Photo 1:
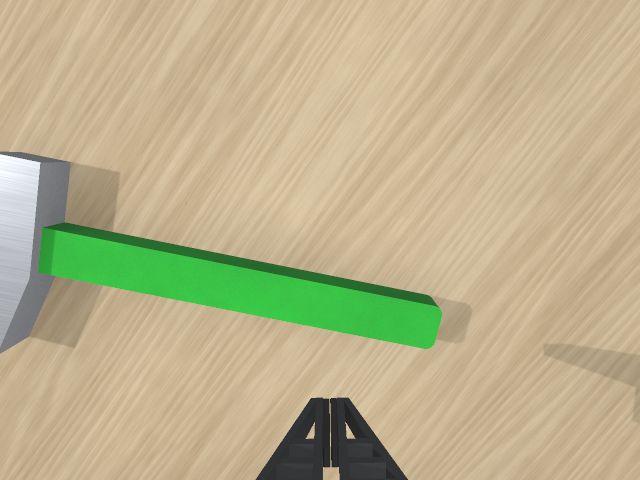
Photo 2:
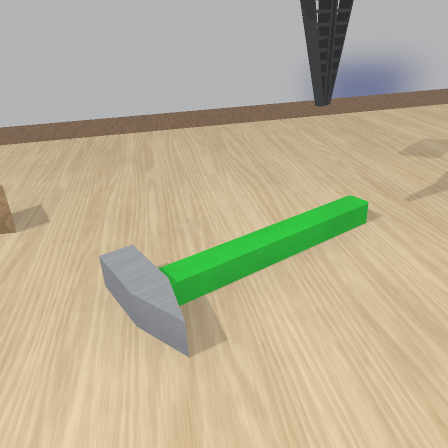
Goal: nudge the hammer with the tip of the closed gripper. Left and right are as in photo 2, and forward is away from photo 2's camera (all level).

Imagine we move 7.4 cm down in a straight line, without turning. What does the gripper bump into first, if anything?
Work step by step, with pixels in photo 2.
Path of the gripper's tip: [322, 105] to [317, 199]
Height above the table: 10.8 cm to 3.4 cm
Nothing is in the way.
Answer: Nothing
